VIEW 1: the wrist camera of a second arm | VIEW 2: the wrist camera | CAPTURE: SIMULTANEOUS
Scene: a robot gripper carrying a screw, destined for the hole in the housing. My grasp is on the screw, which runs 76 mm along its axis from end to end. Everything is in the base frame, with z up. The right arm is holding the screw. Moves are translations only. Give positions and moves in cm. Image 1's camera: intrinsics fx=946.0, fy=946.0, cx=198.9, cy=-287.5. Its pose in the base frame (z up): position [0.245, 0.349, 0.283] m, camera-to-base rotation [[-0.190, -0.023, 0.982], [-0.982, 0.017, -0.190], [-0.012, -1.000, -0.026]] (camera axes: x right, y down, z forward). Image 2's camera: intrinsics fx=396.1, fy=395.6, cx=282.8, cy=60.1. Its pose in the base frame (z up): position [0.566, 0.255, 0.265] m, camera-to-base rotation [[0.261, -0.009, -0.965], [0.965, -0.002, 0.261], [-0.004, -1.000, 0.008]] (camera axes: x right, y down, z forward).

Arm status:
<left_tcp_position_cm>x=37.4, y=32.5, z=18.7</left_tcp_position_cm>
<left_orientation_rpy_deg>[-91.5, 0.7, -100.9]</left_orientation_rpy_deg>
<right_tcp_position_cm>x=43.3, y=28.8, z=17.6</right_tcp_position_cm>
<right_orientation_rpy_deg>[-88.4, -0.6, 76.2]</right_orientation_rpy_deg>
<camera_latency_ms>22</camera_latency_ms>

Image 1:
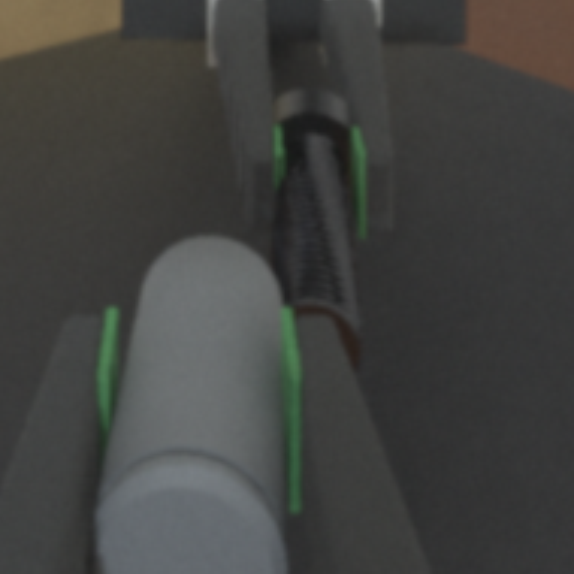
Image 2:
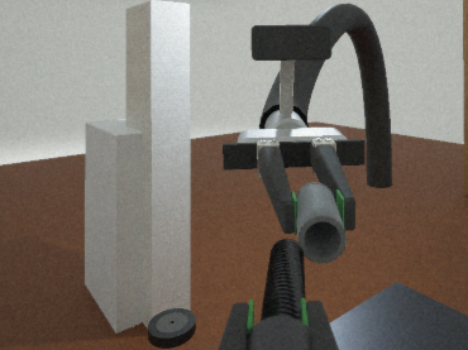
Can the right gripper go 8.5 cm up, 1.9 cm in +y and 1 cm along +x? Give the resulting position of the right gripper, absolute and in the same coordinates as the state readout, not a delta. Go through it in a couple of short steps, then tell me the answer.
Now at x=43.3, y=28.8, z=17.6
Move by x=1.0, y=1.9, z=8.5
x: 43.3 + 1.0 = 44.3
y: 28.8 + 1.9 = 30.7
z: 17.6 + 8.5 = 26.1
Final answer: x=44.3, y=30.7, z=26.1
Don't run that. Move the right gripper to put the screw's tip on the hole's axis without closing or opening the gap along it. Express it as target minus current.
x=0.5, y=1.6, z=0.7
